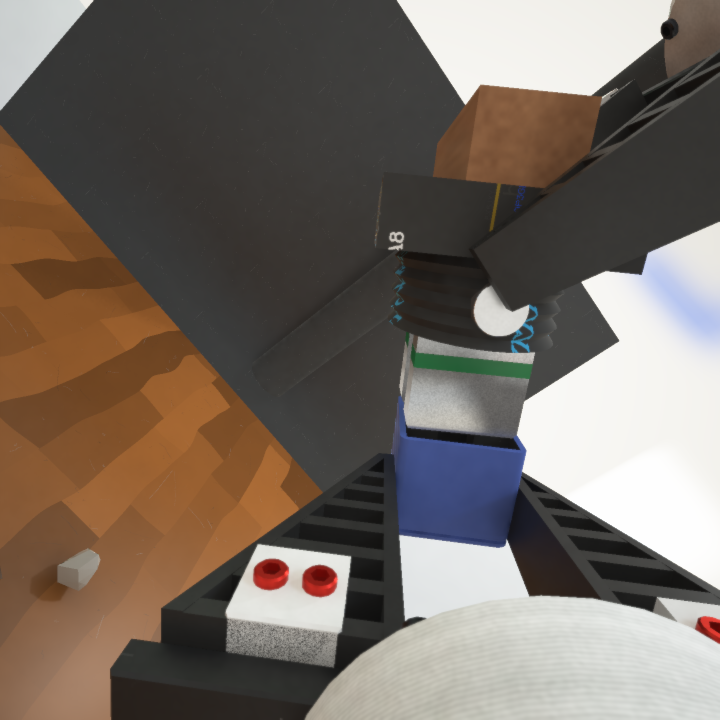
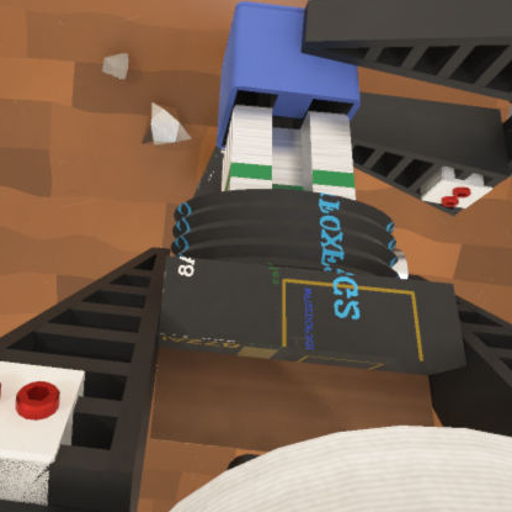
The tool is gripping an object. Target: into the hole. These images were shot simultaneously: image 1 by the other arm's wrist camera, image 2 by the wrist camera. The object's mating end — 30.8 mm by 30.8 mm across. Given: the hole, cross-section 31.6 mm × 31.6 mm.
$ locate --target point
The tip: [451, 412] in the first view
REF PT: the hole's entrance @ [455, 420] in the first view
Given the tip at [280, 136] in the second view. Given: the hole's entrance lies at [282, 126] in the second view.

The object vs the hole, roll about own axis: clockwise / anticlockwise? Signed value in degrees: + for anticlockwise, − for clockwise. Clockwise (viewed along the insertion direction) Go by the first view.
3
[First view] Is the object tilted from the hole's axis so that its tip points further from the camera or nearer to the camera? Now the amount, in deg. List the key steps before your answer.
If it were straight, the object would be seen about 69° from end-on
It's seen about 69° from end-on
Its back end leans 69 - 69 = 0°
Answer: 0 degrees
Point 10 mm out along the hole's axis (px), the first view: [460, 390]
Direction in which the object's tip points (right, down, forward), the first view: [-0.10, 0.95, 0.28]
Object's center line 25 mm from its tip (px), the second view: [280, 216]
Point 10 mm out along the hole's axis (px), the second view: [282, 156]
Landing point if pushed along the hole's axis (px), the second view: [280, 129]
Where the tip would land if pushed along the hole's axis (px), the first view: [449, 419]
